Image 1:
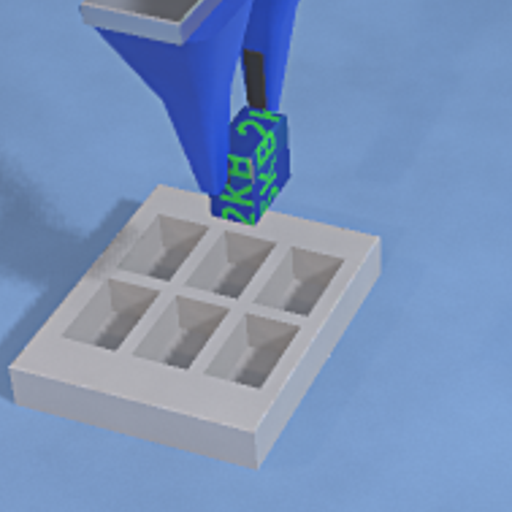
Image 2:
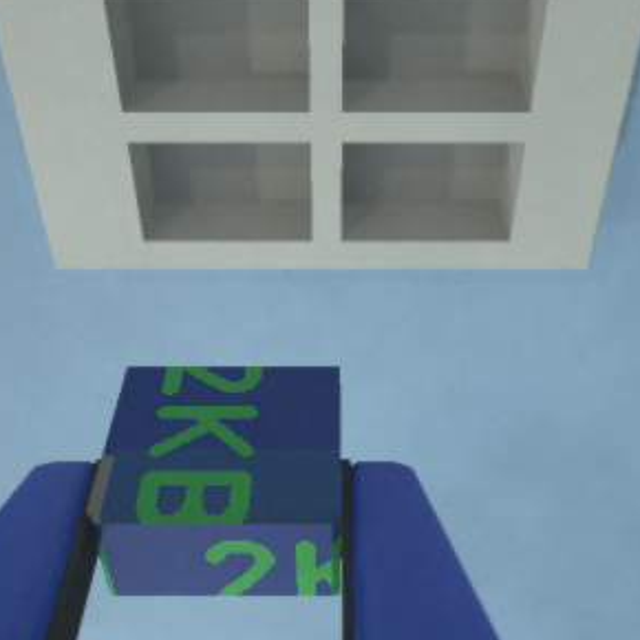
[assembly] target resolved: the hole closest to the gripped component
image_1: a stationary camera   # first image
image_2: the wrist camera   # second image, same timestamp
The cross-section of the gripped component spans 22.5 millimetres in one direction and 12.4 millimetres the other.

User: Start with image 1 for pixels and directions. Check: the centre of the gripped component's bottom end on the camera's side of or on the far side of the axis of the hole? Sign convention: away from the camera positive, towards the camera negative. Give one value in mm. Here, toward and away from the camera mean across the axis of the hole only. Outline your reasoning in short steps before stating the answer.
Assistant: Image 1: leading end at (251, 198), hole at (252, 349)
Image 2: leading end at (238, 404), hole at (223, 194)
Let g be the gap along the axis, d the offset away from image 1's camera, and s the offset to the right in image 1
s ≈ 2.8 mm
In image 1 it looks 39.6 mm out along the axis: 0.74 g + 0.67 d = 39.6
In image 2 it looks 22.1 mm out along the axis: 0.49 g - 0.58 d + 0.65 s = 22.1
Solving: g = 48.3 mm, d = 5.8 mm
=> +5.8
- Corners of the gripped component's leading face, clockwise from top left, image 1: (249, 172), (286, 180), (253, 226), (215, 217)
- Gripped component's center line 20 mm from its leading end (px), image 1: (246, 136)
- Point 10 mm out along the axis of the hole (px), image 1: (250, 322)
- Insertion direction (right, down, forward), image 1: [-0.04, 0.77, 0.63]
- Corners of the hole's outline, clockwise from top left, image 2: (127, 142), (311, 142), (312, 241), (143, 241)
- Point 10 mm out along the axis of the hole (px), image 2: (217, 227)
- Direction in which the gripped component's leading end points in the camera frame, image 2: [0.00, -0.65, 0.76]
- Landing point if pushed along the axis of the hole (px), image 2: (264, 193)
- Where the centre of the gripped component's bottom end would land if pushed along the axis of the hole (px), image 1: (261, 335)
